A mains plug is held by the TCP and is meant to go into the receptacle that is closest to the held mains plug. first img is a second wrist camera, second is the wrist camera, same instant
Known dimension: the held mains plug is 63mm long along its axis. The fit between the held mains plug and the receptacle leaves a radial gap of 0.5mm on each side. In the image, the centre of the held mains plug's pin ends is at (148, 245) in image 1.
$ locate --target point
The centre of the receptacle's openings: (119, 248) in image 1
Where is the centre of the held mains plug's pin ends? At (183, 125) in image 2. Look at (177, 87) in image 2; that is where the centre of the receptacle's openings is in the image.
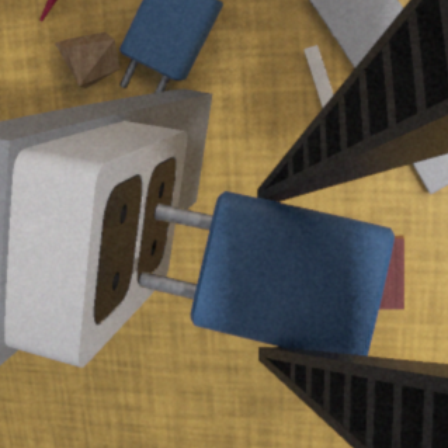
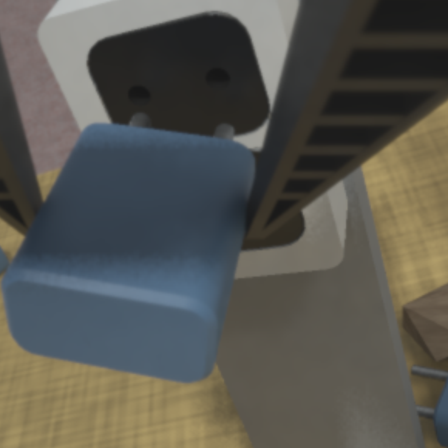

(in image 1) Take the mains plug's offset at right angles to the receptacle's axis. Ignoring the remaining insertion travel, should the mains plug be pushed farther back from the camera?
No.
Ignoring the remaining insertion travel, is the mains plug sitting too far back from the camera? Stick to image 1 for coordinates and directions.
Yes.
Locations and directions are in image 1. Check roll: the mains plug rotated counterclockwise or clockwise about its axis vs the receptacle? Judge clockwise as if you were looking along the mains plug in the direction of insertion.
Clockwise
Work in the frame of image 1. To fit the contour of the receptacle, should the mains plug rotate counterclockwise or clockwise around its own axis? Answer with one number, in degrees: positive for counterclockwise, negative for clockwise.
21
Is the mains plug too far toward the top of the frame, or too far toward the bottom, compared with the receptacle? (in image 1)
Too far toward the top
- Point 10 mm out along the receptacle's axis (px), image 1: (154, 256)
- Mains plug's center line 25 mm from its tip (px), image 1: (237, 265)
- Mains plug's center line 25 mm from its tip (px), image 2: (158, 192)
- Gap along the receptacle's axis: 6.0 mm
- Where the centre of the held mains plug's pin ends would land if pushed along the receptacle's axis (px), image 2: (188, 111)
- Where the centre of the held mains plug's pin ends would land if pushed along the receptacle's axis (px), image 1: (127, 240)
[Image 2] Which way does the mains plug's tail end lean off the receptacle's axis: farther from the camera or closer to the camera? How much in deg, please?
0 degrees
